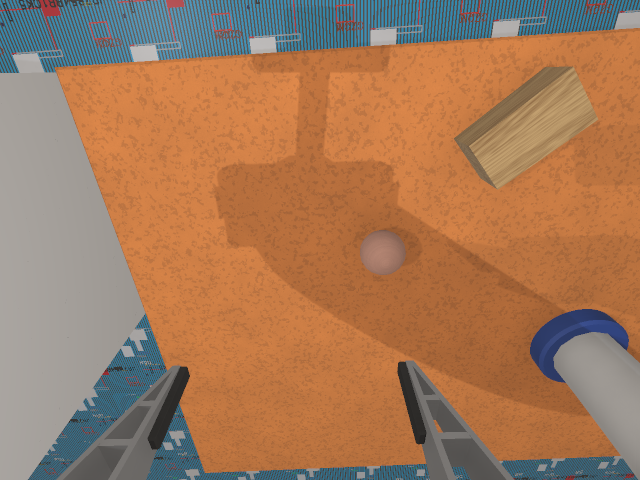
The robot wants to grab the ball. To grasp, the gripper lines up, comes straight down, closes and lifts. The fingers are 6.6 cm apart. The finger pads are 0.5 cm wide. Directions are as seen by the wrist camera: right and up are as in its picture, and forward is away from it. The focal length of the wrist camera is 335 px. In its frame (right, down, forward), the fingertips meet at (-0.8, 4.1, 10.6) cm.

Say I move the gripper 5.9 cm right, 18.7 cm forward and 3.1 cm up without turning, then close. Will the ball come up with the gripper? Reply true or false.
true

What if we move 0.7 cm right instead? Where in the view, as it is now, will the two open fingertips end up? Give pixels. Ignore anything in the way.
(212, 370) and (420, 366)

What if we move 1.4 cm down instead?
(189, 416) and (397, 411)

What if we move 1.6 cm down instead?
(189, 419) and (397, 415)

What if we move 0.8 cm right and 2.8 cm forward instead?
(235, 343) and (401, 340)
